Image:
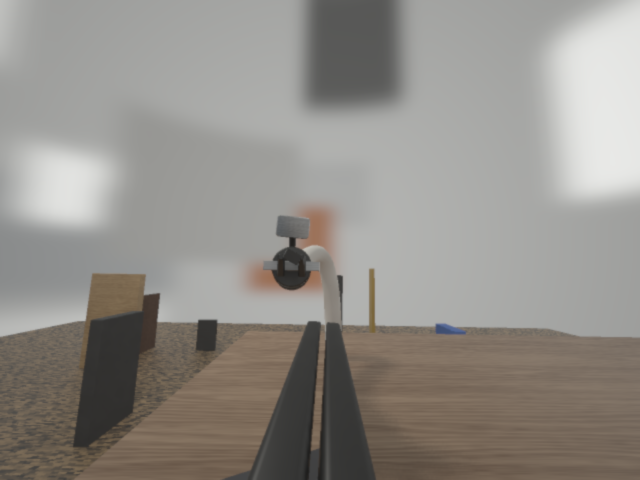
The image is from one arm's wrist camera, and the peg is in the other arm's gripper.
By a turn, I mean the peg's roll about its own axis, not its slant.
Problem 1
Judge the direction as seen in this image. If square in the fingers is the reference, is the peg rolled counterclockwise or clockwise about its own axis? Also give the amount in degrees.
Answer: 27° clockwise
